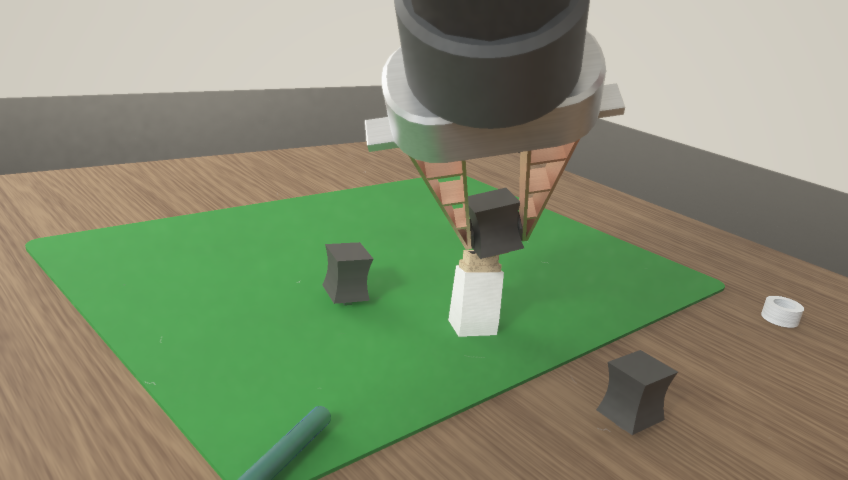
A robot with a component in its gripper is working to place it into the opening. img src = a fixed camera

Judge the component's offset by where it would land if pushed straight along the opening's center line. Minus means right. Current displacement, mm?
-9 mm

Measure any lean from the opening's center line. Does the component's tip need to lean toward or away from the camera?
It needs to lean toward the camera.

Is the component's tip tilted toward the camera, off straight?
No.

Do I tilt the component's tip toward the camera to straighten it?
Yes.

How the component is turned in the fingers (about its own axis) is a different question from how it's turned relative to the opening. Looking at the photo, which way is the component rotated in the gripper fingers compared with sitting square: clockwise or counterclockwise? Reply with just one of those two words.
counterclockwise

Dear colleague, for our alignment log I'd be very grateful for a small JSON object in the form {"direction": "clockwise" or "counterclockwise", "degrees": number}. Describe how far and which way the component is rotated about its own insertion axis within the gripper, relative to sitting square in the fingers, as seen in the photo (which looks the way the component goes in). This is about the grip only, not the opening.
{"direction": "counterclockwise", "degrees": 11}

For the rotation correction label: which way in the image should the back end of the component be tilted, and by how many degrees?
Right, 10°

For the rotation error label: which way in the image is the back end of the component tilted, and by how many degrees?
Left, 10°

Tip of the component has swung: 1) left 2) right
2

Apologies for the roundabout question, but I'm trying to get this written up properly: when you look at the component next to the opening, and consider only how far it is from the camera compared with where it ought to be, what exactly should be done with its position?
Move it farther from the camera

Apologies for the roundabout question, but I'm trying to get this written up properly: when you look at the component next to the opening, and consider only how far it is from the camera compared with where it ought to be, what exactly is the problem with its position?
It's too close to the camera

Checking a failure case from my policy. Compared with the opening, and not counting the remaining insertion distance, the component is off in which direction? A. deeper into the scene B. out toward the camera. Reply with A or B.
B
